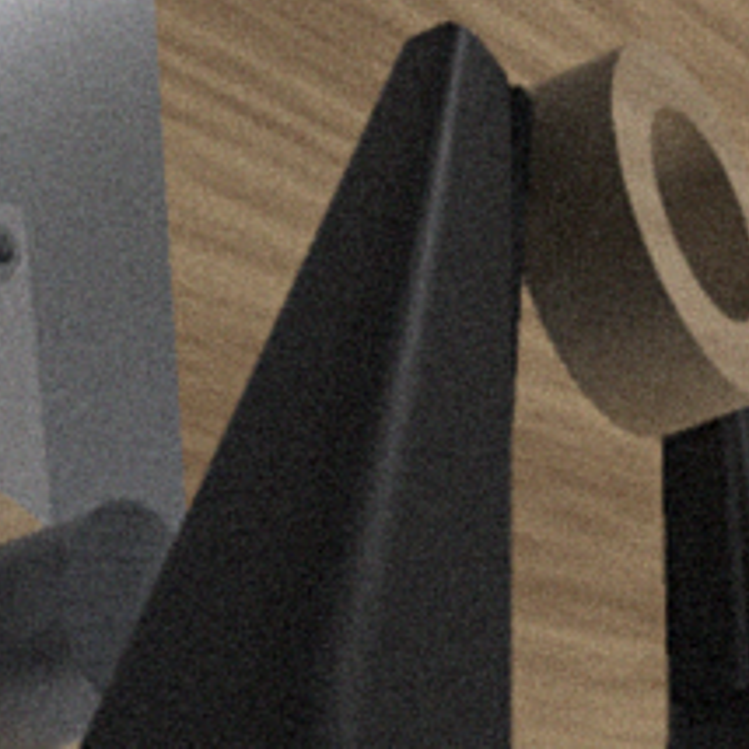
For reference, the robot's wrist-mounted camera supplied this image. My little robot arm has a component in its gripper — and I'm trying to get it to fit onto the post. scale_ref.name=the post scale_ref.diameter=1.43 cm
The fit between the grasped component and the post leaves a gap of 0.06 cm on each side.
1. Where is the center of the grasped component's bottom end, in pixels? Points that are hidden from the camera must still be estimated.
(595, 256)
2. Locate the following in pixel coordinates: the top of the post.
(135, 604)
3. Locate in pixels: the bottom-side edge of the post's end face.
(163, 711)
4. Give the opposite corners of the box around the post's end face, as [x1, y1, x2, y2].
[62, 500, 201, 716]
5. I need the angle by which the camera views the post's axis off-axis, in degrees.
51
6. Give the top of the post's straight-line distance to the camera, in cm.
13.8 cm
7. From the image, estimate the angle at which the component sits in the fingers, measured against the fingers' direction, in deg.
88
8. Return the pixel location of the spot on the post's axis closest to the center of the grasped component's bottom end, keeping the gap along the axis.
(593, 435)
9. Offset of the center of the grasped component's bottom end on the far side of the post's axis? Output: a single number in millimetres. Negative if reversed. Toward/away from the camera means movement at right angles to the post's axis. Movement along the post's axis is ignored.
10
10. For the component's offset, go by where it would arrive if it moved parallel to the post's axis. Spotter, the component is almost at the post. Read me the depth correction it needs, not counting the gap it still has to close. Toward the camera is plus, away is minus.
+10 mm
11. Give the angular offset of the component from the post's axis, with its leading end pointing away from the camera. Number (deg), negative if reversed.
0
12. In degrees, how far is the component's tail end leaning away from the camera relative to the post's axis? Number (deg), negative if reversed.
0
